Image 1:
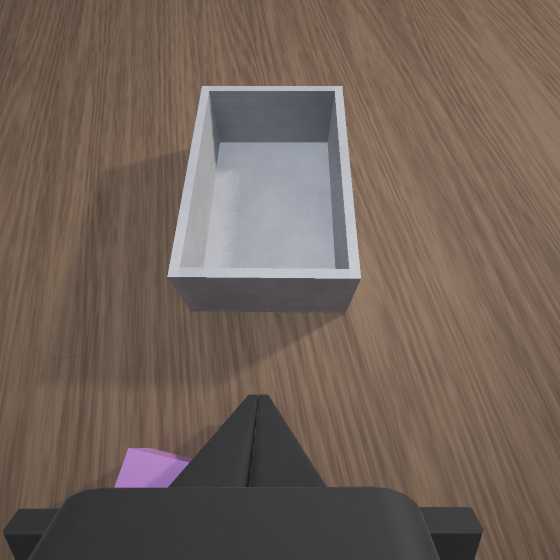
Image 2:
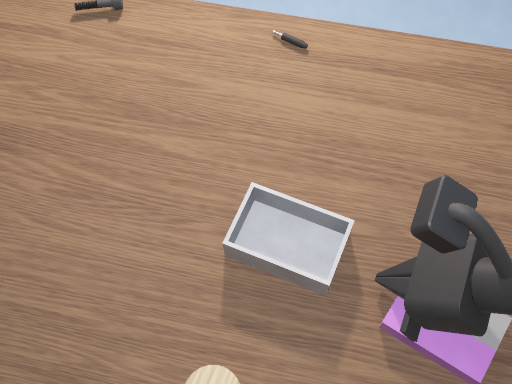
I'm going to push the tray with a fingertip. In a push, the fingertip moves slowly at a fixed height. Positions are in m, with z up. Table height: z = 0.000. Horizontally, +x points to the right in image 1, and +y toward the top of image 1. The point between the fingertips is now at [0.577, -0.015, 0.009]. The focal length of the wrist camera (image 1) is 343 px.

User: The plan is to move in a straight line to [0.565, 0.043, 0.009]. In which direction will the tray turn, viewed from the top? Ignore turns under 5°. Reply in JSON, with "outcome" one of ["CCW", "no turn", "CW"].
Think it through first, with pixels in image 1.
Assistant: The push goes from [258, 400] to [236, 267].
In image 1, it goes mostly up.
The center of mass is at [270, 199]. Projected to the push's height, it's at [270, 205].
The push's line passes left of the center of mass.
Pushing up, left of the center of mass, turns it clockwise.
Answer: {"outcome": "CW"}
